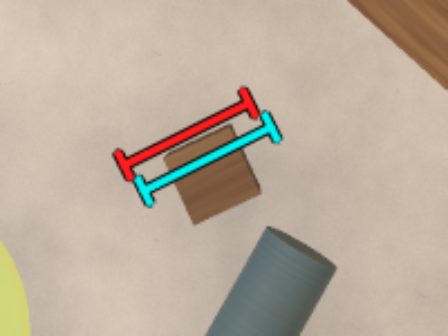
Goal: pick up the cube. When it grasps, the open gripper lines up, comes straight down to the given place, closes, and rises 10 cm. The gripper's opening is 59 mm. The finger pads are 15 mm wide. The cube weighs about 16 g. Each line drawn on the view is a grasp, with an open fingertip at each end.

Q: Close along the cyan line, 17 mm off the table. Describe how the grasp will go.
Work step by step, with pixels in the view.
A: Open fingertips: (143, 190) and (270, 127)
Way in: clear.
The fingers overlap it by 13 mm from their tips.
Width at the pads: 29 mm
Once gripped, the pads press on it head-on.
Weight: about 16 g
Center of mass: (212, 172), 6 mm horizontally from the middle of where it's gripped
The pads can hold that.
Answer: It's held firmly, and lifts cleanly.
